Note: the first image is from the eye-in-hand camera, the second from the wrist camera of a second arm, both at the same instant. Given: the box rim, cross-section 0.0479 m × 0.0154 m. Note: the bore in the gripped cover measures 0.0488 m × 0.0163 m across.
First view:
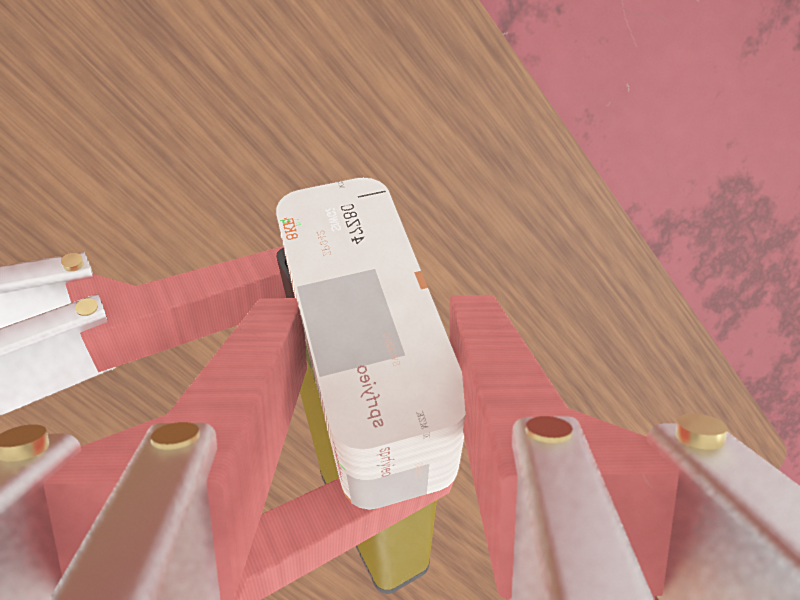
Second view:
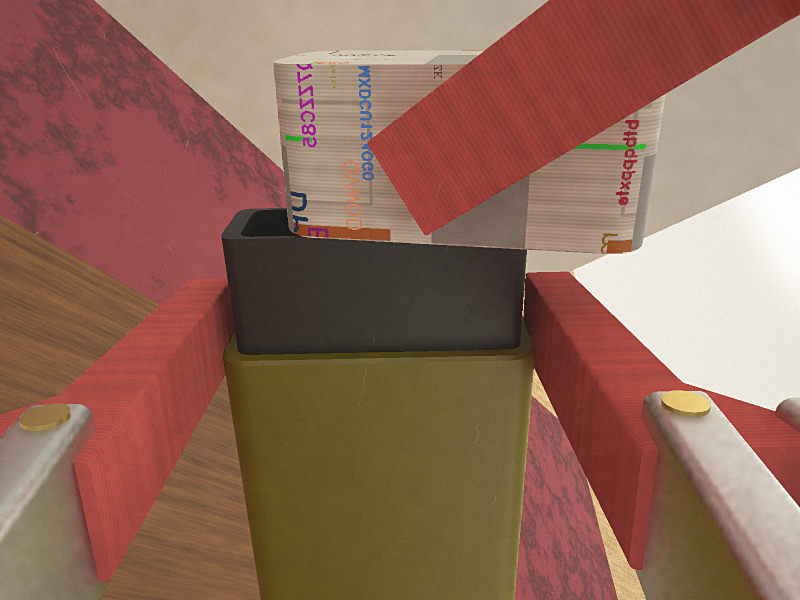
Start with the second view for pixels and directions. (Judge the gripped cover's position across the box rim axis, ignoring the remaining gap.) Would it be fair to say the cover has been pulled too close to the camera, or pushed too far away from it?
pulled

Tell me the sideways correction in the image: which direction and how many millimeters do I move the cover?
Left, 14 mm

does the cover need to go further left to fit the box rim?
yes

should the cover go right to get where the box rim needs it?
no

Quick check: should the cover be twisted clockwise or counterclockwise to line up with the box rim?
counterclockwise

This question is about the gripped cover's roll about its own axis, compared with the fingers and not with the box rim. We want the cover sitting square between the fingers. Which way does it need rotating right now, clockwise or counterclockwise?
It needs rotating clockwise, by 15°.

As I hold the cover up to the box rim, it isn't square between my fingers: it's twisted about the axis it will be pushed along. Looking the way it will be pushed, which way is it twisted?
Counterclockwise

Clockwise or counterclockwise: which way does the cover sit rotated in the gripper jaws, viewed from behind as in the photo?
Counterclockwise
